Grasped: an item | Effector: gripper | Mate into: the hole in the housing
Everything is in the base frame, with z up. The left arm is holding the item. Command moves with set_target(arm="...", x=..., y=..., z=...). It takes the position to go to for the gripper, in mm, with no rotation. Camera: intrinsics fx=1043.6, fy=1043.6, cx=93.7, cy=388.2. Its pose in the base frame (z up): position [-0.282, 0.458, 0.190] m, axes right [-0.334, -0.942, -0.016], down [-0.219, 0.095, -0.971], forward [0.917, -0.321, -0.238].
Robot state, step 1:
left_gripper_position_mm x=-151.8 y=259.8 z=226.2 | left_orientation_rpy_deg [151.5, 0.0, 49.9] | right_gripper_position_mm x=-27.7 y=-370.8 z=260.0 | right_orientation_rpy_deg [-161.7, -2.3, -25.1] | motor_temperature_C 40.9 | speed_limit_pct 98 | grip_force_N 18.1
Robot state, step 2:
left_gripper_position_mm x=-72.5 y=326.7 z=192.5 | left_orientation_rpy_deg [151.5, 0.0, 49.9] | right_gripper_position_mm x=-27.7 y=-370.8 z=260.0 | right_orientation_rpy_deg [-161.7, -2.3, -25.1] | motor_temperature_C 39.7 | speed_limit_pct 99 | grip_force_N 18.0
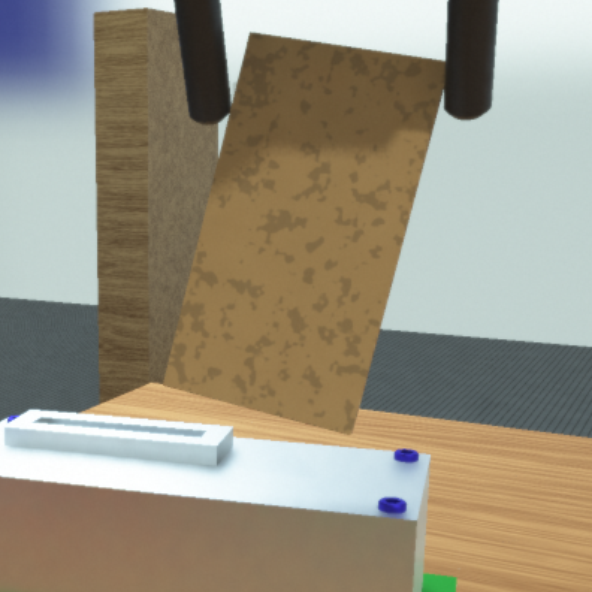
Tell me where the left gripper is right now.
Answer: x=-72.5 y=326.7 z=192.5
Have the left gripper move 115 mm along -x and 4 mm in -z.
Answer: set_target(arm="left", x=-187.5, y=326.7, z=188.5)
